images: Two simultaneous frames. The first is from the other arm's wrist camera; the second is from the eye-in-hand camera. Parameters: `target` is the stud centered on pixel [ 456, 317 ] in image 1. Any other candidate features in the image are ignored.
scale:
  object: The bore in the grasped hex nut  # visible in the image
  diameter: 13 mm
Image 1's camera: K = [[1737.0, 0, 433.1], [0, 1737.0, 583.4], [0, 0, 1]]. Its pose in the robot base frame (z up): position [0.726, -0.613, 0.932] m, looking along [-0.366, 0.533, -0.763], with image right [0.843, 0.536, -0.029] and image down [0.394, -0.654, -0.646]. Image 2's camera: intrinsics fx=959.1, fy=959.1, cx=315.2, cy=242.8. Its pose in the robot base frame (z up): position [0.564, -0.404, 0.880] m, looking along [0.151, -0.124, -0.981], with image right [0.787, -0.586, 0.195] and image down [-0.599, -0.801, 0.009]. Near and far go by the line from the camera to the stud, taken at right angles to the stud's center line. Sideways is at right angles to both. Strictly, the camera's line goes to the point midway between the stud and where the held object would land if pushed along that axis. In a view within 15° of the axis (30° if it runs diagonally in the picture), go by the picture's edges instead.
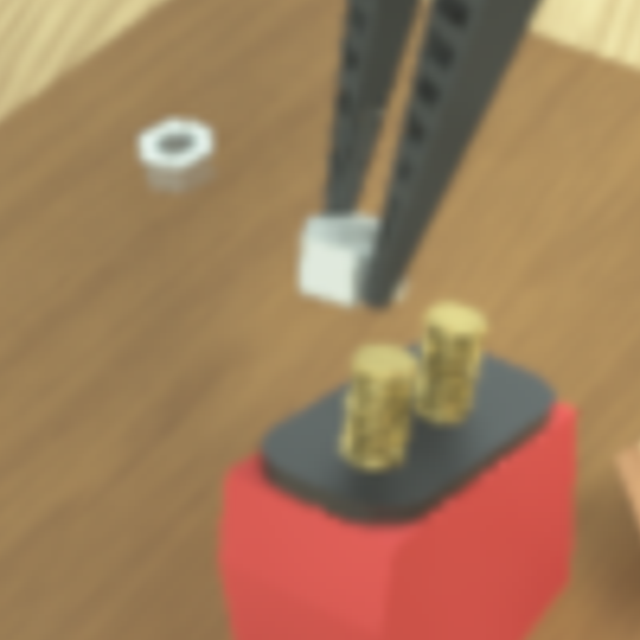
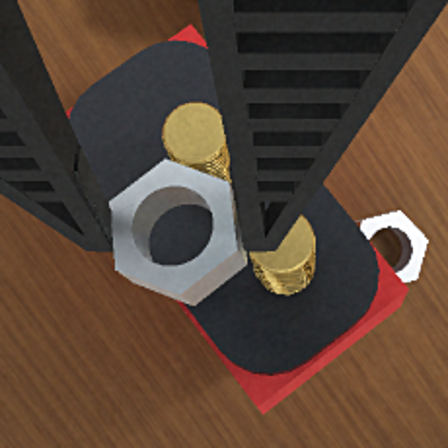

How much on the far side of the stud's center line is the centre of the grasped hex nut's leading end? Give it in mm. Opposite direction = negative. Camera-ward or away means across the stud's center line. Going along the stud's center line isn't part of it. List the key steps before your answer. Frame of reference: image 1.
Image 1: leading end at (353, 286), stud at (456, 317)
Image 2: leading end at (187, 241), stud at (194, 131)
Let g be the gap along the axis, d the offset away from image 1's camera, and s the offset to the right in image 1
s ≈ -20.3 mm
In image 1 it looks 2.5 mm out along the axis: 0.91 g + 0.42 d + 0.01 s = 2.5
In image 2 it looks -7.1 mm across the axis (right is positive): -0.74 d + 0.68 s = -7.1
Solving: g = 7.2 mm, d = -9.1 mm
Answer: -9.1
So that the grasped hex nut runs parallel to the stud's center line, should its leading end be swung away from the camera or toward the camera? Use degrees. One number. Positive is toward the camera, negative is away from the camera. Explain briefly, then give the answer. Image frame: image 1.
If it were straight, the grasped hex nut would be seen about 65° from end-on
It's seen about 70° from end-on
Its rear end leans 70 - 65 = 5° away from the camera, so its leading end points toward the camera
Answer: -5
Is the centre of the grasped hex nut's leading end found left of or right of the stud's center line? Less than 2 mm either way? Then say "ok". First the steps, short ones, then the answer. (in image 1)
Leading end at (353, 286), stud at (456, 317)
Gap along the axis ≈ 7.3 mm
Pushed straight on, it lands at (349, 321)
Its miss has a component of 105.4 px left
Scale that way ≈ 5.2 px/mm
Offset = 105.4 / 5.2 = 20.3 mm
Answer: left
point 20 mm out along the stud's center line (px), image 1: (472, 221)
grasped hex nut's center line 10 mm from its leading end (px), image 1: (358, 234)
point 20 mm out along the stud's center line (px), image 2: (179, 86)
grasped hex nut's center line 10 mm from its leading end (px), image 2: (172, 226)
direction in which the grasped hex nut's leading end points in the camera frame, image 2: [0.09, 0.24, 0.97]
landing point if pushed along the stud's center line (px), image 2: (192, 251)
